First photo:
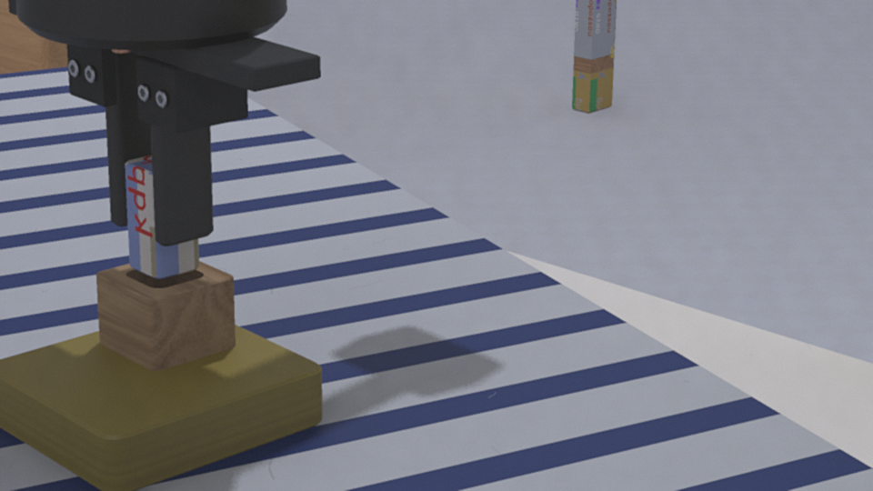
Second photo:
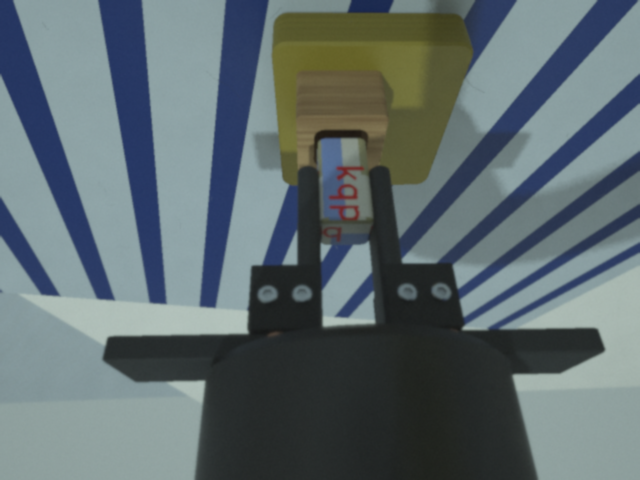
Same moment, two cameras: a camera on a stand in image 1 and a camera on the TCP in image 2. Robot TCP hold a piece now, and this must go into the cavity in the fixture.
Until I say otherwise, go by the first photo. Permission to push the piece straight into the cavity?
Yes. It's lined up and straight, so slide it straight in.
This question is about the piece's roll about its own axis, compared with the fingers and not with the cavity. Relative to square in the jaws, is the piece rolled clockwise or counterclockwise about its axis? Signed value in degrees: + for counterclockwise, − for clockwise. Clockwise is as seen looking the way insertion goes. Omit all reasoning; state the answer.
0
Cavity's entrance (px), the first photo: [164, 274]
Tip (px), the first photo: [164, 267]
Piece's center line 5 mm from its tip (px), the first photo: [163, 250]
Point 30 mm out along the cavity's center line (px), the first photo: [160, 170]
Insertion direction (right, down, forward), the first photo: [-0.01, 0.94, 0.33]
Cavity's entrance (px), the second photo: [340, 148]
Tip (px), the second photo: [340, 153]
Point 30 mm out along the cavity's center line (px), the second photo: [345, 226]
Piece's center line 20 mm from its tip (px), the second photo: [343, 204]
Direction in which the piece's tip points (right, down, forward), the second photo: [-0.02, -0.86, 0.51]
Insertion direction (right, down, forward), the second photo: [-0.02, -0.86, 0.51]
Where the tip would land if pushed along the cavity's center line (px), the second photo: [340, 148]
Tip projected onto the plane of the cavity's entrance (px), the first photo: [164, 274]
